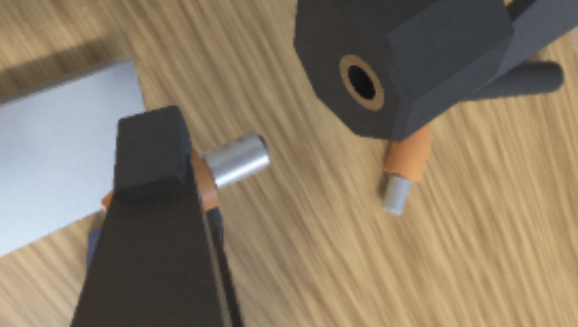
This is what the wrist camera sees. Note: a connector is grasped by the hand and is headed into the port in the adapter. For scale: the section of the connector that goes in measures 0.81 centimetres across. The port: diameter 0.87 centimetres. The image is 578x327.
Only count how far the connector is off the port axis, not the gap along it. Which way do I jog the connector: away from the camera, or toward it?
away

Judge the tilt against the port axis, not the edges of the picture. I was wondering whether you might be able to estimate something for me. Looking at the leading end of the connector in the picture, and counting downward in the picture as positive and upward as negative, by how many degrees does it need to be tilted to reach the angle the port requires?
-7°

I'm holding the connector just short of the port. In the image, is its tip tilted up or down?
Down
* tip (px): x=264, y=146
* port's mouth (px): x=361, y=82
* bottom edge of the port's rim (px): x=372, y=99
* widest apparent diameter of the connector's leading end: 28 px
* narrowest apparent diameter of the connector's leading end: 7 px
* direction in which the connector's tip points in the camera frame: [0.88, -0.42, 0.21]
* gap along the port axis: 28.0 mm
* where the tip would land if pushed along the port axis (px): x=366, y=79
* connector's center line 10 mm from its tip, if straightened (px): x=224, y=172
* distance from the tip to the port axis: 2.7 mm
